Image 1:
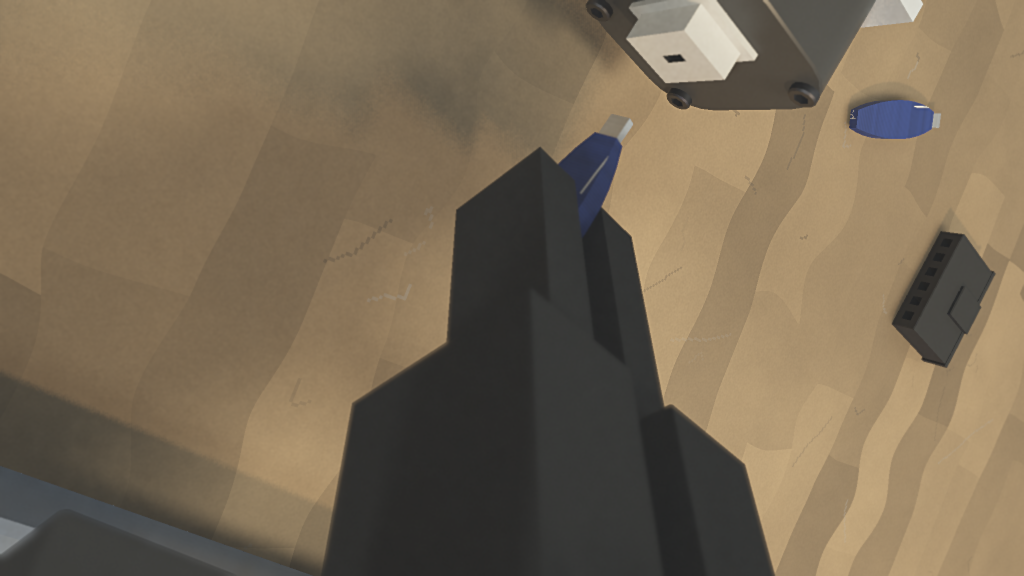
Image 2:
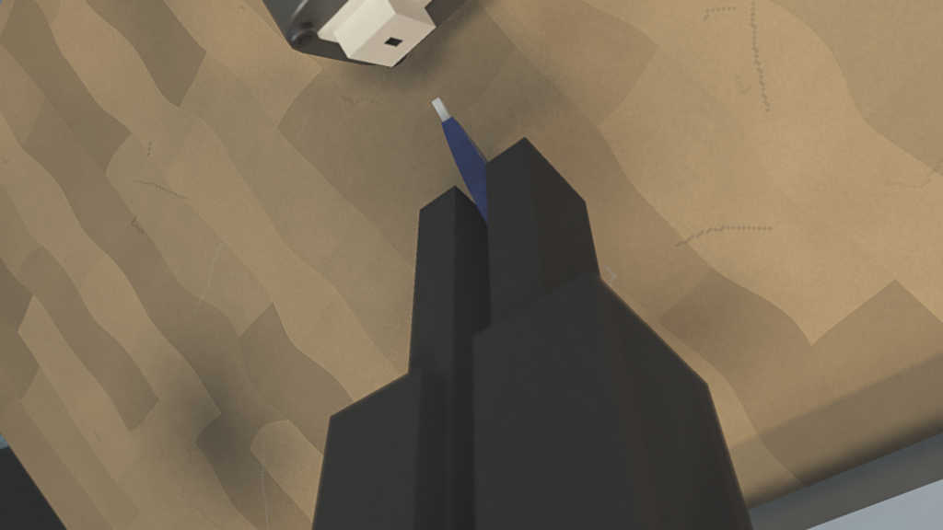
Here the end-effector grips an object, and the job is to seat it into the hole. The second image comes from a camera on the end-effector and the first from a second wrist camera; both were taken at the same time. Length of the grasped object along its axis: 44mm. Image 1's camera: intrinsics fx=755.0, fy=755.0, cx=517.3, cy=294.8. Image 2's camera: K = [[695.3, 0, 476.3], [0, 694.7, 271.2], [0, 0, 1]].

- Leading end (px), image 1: (622,118)
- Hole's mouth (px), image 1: (674,58)
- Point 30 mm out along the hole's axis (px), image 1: (592,190)
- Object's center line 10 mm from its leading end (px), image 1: (594,160)
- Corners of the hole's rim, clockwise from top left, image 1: (662,55), (680,53), (686,61), (668,63)
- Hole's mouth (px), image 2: (393,41)
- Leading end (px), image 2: (437,101)
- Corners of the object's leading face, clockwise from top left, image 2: (431,101), (438,97), (443,102), (437,106)
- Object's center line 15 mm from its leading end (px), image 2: (473,165)
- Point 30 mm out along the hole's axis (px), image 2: (471,167)
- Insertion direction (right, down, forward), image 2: [-0.52, -0.85, 0.09]
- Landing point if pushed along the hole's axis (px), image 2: (402,45)
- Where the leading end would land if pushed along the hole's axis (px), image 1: (659,59)
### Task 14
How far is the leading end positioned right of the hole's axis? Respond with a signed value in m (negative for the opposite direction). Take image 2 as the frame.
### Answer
0.001
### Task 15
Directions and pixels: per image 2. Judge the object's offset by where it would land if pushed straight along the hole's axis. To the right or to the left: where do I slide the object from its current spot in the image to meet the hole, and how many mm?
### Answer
To the left, 1 mm
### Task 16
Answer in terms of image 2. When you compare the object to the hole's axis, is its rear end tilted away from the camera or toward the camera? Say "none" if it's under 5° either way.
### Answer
none
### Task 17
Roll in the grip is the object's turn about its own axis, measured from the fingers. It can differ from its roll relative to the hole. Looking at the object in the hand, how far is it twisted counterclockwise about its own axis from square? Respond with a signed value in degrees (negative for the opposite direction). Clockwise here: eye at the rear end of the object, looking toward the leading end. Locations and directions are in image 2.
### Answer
-16
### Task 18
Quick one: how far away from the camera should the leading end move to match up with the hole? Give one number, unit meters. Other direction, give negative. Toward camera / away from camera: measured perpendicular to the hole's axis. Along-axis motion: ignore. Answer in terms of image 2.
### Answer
-0.004
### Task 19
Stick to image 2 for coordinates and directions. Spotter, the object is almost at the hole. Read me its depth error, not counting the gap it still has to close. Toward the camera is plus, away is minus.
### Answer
-4 mm
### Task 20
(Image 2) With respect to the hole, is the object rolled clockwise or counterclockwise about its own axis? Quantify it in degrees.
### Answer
Clockwise, 16°
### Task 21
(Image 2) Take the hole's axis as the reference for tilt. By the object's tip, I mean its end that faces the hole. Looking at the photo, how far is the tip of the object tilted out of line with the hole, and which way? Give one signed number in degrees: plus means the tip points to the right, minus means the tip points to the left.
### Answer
2°
